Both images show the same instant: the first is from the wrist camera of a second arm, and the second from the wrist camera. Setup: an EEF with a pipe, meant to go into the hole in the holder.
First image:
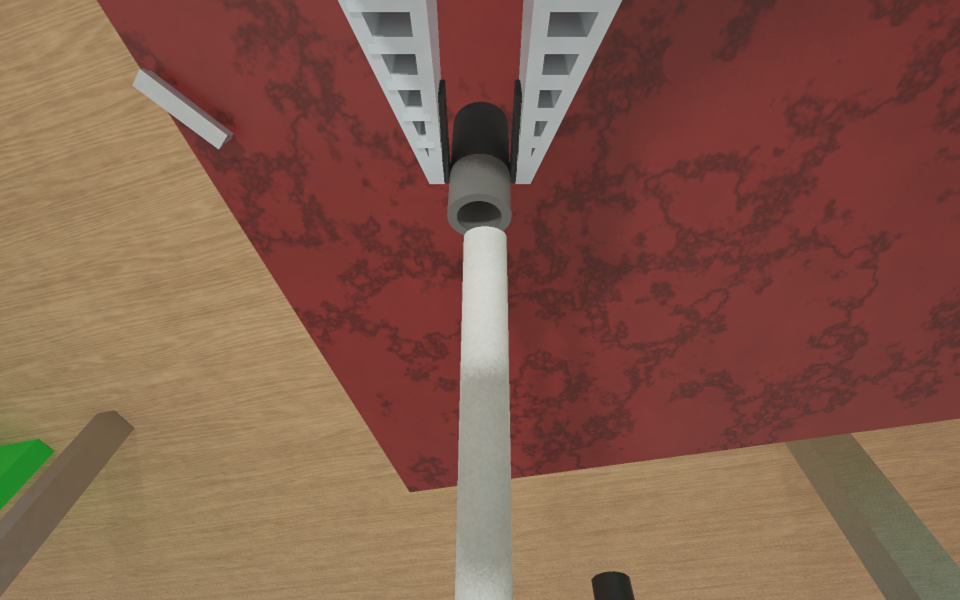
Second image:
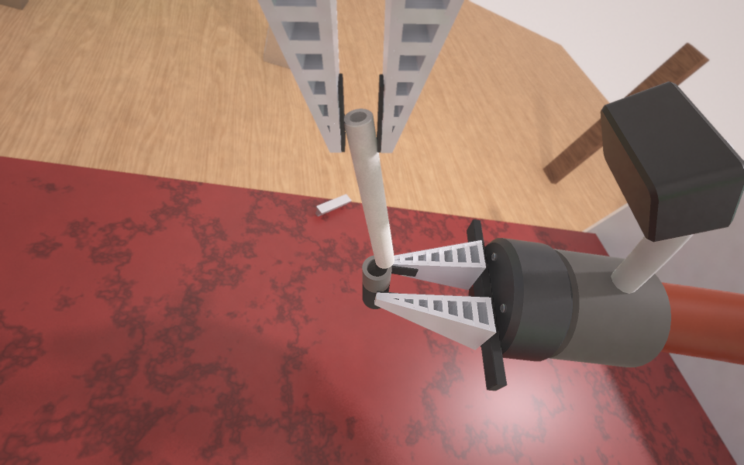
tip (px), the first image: [485, 238]
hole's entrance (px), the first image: [479, 217]
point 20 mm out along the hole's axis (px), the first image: [478, 278]
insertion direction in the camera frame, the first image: [0.01, -0.85, 0.53]
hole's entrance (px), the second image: [377, 267]
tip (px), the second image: [384, 260]
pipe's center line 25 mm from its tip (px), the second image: [379, 232]
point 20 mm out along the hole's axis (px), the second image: [378, 247]
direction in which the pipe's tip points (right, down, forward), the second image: [0.13, 0.61, 0.78]
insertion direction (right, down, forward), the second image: [-0.02, 0.61, 0.79]
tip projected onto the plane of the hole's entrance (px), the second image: [383, 270]
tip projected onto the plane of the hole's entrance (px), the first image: [485, 206]

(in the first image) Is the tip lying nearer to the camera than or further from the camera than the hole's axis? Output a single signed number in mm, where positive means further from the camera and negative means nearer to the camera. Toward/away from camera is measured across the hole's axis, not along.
-4.0

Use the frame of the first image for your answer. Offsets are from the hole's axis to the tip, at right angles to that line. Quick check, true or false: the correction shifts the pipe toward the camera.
False

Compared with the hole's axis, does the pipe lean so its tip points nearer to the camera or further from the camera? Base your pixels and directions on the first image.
nearer
